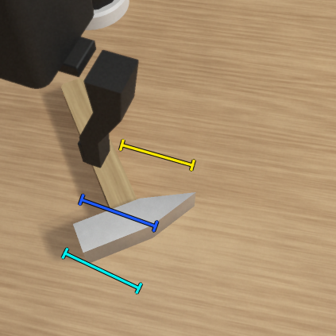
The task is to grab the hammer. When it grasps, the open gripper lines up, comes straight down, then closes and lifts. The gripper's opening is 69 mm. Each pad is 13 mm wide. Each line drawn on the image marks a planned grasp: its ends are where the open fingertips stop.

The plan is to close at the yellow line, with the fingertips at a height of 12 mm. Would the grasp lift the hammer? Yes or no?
No
